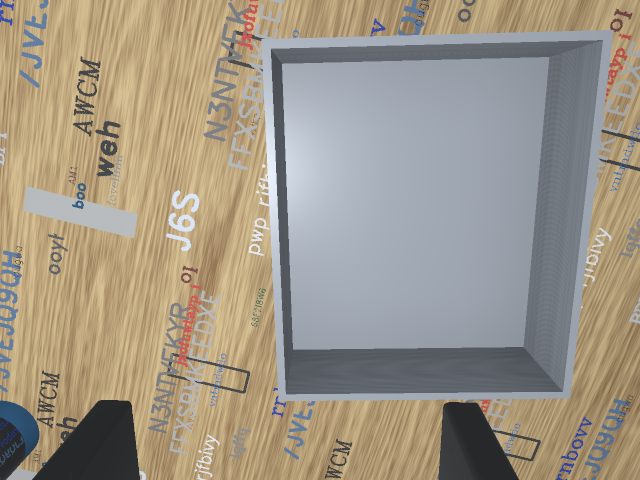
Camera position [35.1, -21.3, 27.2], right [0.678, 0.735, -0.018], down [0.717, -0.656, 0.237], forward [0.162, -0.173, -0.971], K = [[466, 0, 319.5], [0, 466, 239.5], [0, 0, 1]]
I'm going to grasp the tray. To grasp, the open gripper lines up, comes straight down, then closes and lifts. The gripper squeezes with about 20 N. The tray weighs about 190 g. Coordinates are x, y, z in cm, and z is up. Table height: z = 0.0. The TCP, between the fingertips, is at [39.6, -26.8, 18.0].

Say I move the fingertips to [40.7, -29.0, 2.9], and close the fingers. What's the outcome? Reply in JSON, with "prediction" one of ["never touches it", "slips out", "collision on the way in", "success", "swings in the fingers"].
{"prediction": "success"}
